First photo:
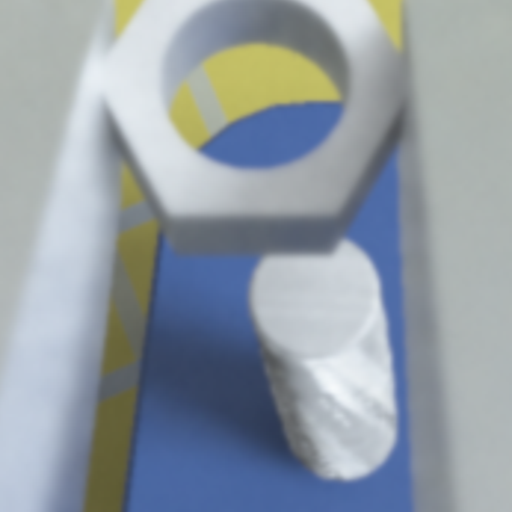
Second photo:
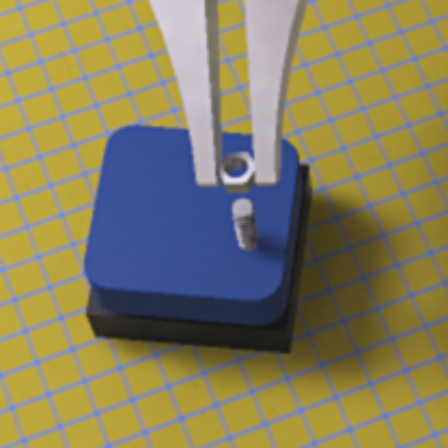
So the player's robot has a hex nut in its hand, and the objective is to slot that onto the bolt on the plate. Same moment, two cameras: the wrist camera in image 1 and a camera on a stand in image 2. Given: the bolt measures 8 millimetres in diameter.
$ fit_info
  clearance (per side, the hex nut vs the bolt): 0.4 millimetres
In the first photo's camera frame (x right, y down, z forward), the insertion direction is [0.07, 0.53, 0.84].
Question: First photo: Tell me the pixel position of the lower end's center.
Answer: (256, 128)
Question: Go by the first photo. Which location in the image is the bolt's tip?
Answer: (313, 293)
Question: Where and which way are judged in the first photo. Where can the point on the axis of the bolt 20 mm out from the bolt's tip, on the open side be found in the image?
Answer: (284, 160)
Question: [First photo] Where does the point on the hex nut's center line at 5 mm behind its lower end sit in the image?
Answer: (255, 92)
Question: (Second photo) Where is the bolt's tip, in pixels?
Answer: (242, 207)
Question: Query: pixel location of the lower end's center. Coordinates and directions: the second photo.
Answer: (239, 178)
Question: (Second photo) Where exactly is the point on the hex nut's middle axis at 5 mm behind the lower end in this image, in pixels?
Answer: (237, 170)
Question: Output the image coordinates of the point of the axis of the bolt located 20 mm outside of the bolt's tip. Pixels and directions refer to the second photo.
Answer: (237, 181)
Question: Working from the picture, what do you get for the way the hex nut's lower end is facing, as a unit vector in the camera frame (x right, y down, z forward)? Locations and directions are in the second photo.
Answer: [0.07, 0.45, 0.89]
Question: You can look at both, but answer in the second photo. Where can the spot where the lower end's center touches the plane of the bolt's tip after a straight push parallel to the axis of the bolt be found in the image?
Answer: (245, 208)
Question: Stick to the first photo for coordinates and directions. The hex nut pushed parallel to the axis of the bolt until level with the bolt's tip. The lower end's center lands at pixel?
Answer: (295, 287)
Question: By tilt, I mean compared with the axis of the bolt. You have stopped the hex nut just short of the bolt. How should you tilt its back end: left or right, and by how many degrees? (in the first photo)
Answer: Left, 4°
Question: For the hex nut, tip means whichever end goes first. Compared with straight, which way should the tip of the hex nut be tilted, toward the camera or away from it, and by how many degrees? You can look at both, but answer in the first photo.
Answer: Toward the camera, 5°
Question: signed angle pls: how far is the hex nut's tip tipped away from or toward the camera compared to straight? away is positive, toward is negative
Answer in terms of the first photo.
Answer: +5°
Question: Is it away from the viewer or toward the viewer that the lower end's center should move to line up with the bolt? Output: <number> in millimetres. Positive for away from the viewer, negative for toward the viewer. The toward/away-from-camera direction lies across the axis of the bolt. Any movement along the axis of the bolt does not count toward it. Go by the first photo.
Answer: -1
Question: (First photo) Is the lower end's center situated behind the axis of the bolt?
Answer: yes
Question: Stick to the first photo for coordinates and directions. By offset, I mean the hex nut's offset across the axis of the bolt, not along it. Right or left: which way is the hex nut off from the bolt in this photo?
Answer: It's off to the left.
